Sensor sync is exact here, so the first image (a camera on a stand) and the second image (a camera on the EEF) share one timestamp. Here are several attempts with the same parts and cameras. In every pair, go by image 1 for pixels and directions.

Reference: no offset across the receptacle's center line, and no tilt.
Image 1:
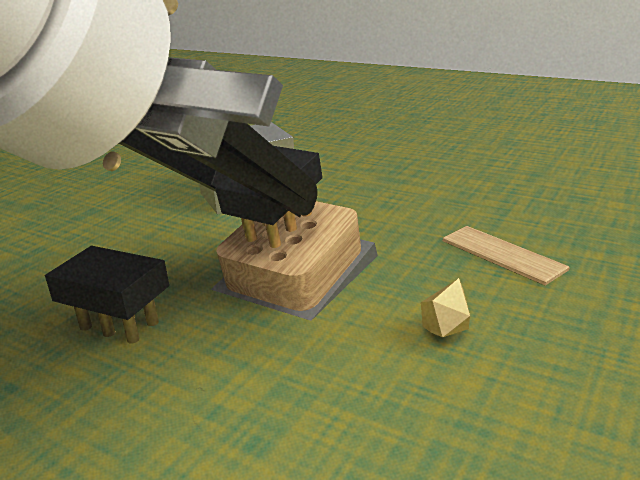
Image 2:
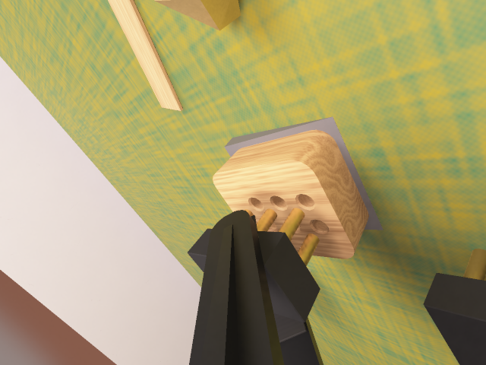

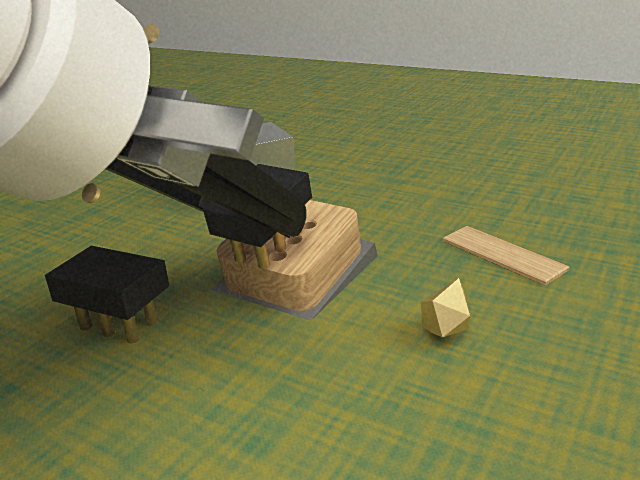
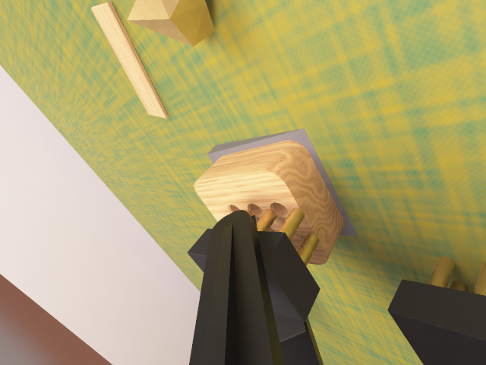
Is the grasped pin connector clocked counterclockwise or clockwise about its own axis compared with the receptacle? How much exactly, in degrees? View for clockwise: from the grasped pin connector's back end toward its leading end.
0°

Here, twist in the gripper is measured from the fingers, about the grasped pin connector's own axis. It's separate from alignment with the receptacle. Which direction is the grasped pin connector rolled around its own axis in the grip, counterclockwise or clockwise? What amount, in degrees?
0°

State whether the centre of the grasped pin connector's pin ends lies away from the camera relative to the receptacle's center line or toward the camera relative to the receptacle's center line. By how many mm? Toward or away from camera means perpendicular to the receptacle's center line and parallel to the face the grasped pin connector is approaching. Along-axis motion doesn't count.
Toward, 6.2 mm

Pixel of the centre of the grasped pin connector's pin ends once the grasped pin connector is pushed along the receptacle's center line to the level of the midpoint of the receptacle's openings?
(269, 247)

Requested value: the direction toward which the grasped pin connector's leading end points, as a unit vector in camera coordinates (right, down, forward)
[0.12, 0.81, 0.57]

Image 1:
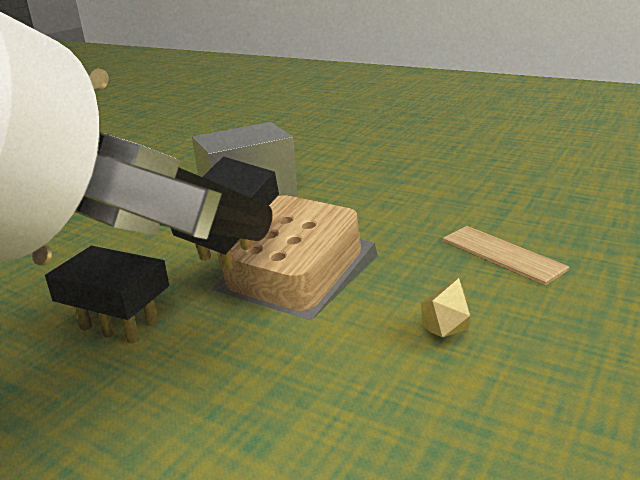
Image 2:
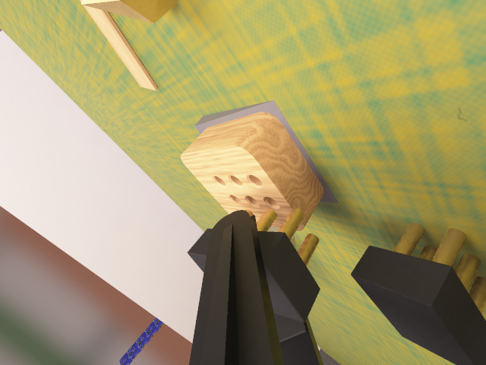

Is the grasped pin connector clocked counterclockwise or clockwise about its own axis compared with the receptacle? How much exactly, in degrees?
0°

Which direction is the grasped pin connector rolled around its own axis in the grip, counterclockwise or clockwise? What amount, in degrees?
0°

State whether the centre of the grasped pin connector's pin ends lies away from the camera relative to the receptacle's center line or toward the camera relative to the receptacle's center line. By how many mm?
Toward, 5.4 mm

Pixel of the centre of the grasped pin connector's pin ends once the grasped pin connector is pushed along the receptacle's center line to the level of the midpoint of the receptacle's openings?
(237, 254)

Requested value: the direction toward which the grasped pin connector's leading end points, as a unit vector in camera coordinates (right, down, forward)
[0.09, 0.71, 0.70]

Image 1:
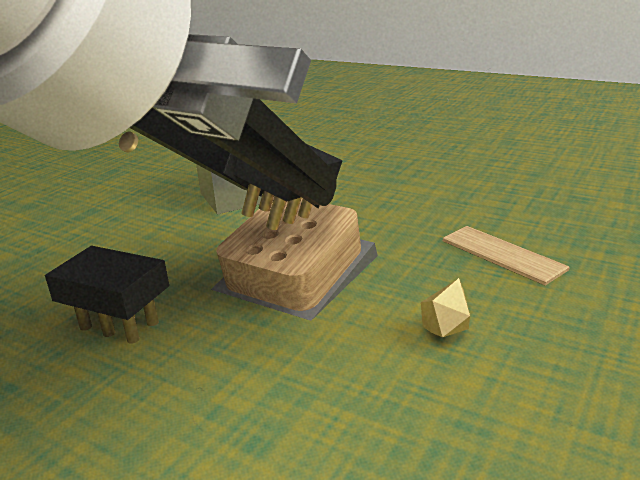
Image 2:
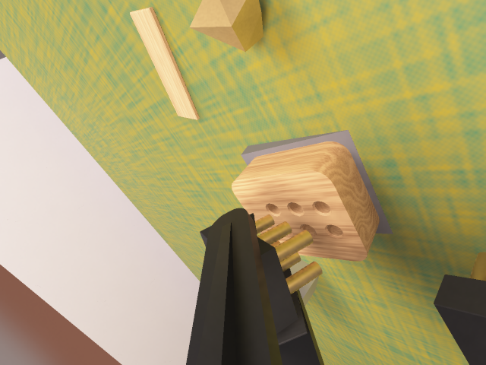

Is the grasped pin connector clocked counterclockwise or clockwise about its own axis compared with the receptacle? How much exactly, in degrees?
0°

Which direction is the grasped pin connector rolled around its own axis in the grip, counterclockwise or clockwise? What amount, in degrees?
Counterclockwise, 3°

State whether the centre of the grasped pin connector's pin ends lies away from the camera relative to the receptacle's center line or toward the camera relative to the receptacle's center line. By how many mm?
Toward, 6.0 mm

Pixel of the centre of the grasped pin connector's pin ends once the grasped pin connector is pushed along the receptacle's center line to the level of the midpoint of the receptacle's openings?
(282, 244)

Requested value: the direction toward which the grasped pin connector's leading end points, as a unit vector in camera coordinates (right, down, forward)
[-0.29, 0.88, 0.38]

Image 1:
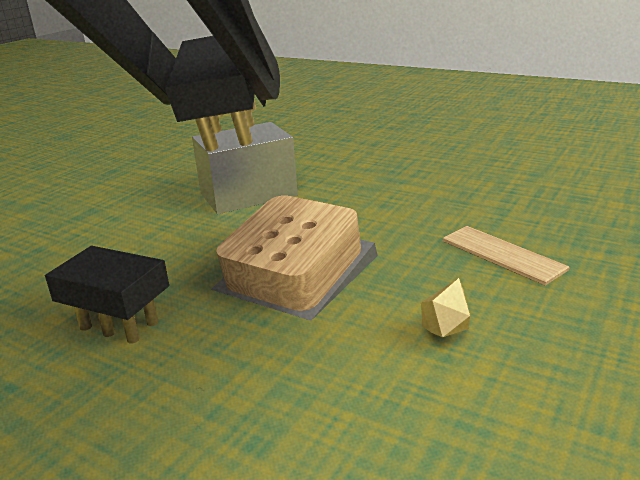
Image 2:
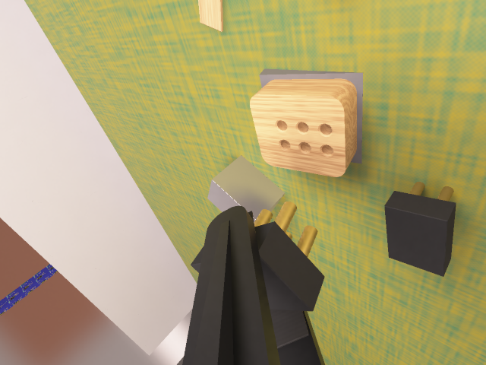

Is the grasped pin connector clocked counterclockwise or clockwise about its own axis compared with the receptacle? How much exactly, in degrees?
Counterclockwise, 32°

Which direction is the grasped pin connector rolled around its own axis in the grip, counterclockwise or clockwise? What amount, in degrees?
Counterclockwise, 11°

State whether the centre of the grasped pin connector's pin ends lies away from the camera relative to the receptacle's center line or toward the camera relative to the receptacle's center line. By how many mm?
Toward, 10.9 mm

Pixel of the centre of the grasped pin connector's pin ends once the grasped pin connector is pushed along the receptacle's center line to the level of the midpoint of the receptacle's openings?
(261, 256)

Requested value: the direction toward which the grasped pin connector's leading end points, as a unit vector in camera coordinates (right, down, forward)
[0.17, 0.76, 0.63]
